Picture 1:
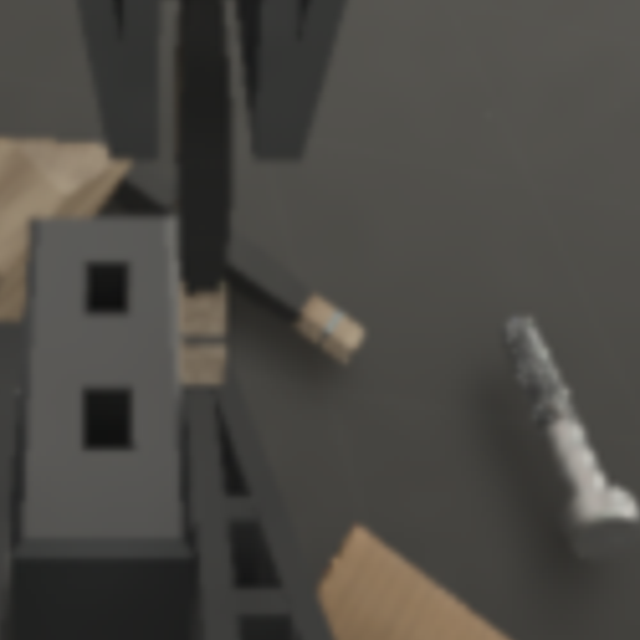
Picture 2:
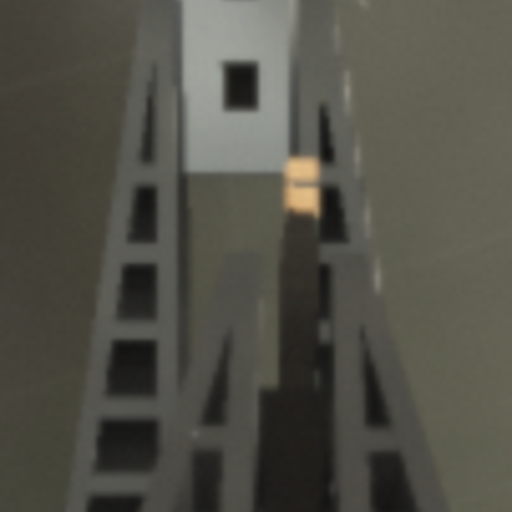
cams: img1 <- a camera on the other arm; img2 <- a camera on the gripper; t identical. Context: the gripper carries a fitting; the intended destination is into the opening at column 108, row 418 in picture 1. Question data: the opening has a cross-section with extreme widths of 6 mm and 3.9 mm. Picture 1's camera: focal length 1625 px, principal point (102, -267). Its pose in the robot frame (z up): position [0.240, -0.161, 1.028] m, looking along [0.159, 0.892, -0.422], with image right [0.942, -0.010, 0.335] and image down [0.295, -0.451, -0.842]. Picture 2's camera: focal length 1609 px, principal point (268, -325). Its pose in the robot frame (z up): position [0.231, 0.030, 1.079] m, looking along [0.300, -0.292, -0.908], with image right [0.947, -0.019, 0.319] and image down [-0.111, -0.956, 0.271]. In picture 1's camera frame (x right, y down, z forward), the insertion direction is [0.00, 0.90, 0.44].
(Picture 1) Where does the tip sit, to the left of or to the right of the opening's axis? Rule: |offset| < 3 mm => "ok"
right
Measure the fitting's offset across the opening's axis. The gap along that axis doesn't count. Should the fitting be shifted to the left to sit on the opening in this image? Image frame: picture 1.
Yes
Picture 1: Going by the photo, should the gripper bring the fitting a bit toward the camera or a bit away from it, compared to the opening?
A bit away from the camera, 4.1 mm.
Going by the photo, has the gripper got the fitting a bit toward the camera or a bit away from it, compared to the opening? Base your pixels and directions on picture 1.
A bit toward the camera, 4.1 mm.
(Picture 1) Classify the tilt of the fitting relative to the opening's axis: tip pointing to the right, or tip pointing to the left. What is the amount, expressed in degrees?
right, 1°
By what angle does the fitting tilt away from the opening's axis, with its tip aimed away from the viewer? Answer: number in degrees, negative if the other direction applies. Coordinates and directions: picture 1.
0
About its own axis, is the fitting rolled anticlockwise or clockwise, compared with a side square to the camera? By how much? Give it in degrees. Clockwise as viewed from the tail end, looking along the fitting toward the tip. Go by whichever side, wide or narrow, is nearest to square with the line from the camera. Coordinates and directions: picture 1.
anticlockwise, 3°
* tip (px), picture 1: (200, 358)
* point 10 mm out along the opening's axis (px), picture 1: (108, 328)
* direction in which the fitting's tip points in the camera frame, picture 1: [0.02, 0.90, 0.44]
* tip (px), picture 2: (302, 179)
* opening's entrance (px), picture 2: (240, 86)
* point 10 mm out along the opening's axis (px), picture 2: (237, 135)
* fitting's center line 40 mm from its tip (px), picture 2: (295, 459)
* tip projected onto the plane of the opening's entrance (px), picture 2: (302, 120)
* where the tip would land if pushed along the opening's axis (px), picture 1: (196, 464)
